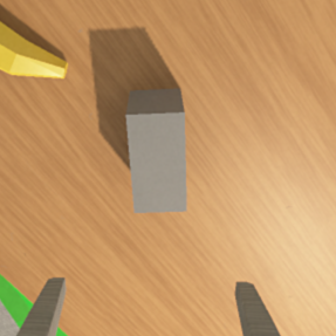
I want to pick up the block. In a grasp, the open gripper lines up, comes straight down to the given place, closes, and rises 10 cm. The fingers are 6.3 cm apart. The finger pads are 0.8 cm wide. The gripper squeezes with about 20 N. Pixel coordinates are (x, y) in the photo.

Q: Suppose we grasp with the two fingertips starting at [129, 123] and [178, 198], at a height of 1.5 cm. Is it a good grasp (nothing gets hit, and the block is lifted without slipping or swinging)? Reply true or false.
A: false
